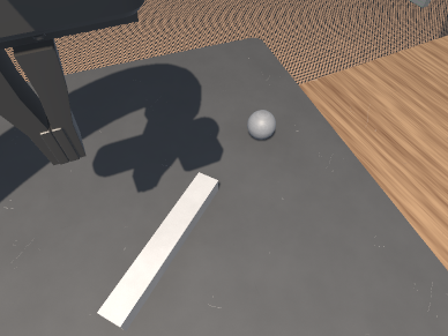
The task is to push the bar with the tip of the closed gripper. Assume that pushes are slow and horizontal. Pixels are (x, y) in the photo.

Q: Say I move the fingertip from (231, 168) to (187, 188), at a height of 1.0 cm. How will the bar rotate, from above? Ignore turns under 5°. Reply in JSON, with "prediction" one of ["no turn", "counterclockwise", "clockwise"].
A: {"prediction": "counterclockwise"}
